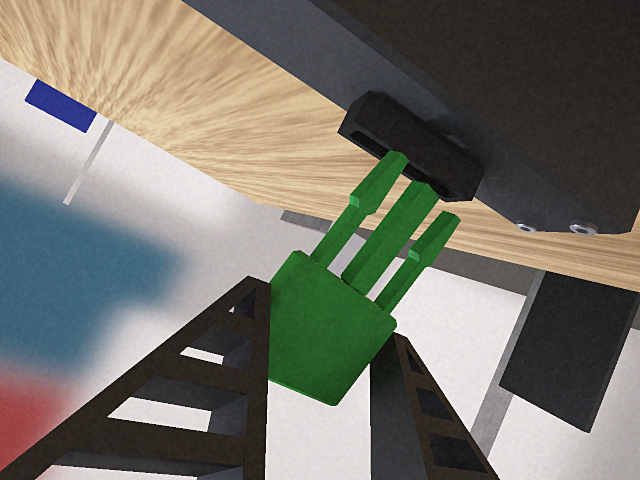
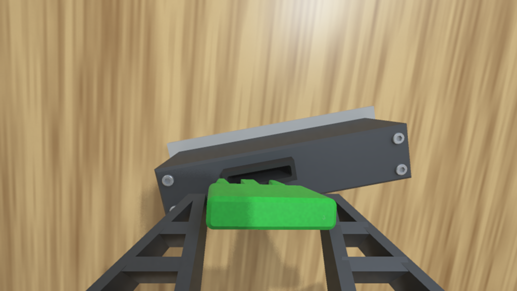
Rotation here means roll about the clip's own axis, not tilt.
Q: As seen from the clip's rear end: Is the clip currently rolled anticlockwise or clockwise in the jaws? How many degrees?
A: 3 degrees clockwise
